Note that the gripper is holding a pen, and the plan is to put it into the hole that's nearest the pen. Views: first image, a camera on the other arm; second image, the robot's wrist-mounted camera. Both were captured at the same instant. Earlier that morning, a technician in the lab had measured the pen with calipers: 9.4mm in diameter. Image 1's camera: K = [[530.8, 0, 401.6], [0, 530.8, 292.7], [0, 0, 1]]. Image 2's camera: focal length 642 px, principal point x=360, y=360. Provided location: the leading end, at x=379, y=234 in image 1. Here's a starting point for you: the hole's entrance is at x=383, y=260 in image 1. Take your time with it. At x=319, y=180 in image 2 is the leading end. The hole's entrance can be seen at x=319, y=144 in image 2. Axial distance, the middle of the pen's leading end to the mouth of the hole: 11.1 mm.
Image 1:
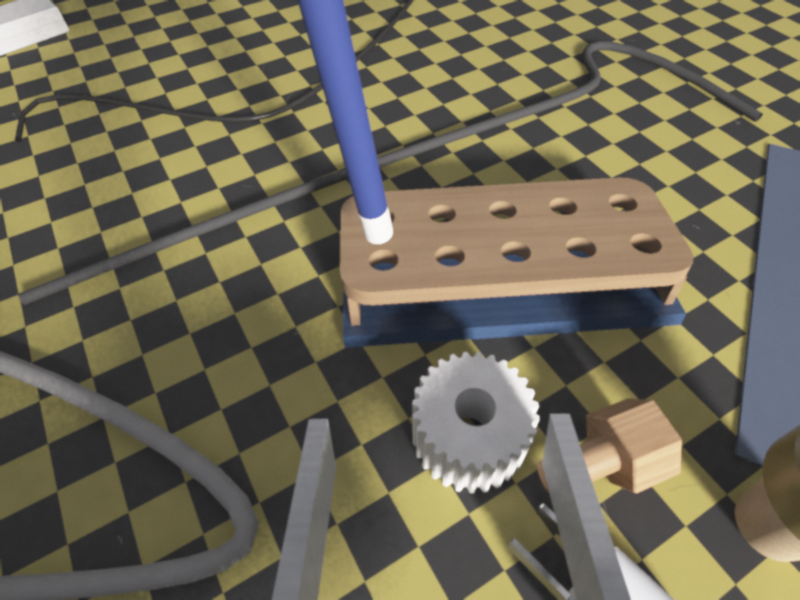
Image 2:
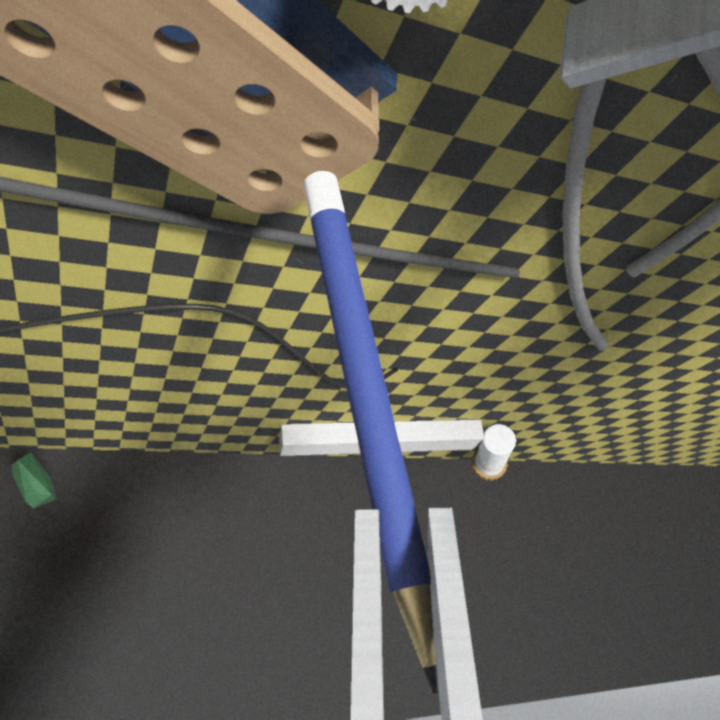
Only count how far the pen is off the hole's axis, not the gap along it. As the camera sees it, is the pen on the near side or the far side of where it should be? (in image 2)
the far side

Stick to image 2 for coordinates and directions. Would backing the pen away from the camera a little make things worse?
Yes

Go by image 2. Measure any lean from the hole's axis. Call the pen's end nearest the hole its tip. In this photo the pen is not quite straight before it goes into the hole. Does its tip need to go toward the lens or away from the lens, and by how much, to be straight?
Toward the lens, 1.9°

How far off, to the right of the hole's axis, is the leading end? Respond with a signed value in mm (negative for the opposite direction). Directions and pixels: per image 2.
0.1

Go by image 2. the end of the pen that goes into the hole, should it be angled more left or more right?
right

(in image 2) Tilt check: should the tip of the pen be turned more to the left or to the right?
right
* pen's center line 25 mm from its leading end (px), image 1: x=365, y=180
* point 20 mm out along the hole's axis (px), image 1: x=380, y=214
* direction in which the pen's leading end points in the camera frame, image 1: [0.12, 0.54, 0.83]
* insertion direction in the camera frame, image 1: [0.02, 0.67, 0.74]
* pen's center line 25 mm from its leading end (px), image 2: x=336, y=256
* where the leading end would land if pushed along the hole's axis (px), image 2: x=319, y=147
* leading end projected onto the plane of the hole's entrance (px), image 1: x=380, y=258

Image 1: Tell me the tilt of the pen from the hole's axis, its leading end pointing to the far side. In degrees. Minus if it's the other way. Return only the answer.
8.9

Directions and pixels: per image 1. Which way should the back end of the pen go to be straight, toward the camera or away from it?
Away from the camera, by 8.9°.
